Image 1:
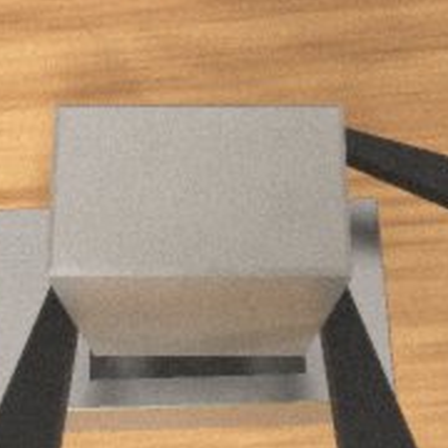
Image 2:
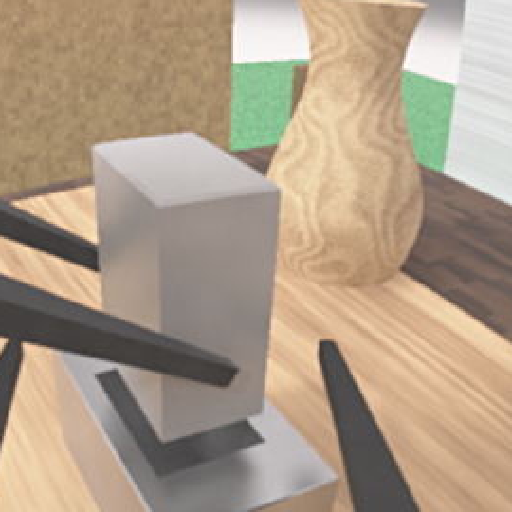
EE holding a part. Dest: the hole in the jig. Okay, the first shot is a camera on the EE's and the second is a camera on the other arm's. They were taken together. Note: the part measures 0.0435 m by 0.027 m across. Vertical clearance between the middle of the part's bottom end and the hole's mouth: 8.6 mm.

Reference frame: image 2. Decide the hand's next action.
It's lined up and straight, so guide it straight in.
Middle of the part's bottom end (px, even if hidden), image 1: (199, 294)
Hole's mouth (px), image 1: (196, 308)
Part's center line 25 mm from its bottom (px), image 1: (199, 259)
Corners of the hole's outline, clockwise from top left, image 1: (90, 246), (297, 240), (306, 373), (89, 380)
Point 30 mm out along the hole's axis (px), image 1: (195, 269)
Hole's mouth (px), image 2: (174, 406)
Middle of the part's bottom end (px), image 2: (178, 381)
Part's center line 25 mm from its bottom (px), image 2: (178, 300)
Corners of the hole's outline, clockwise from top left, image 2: (93, 374), (187, 349), (266, 441), (157, 477)
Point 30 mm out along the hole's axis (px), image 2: (174, 312)
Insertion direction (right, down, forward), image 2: [0.01, 0.82, 0.57]
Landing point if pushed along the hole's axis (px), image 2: (178, 406)
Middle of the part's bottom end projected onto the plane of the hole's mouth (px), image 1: (199, 304)
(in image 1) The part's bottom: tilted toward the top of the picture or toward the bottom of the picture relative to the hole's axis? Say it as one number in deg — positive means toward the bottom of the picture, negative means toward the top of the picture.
0
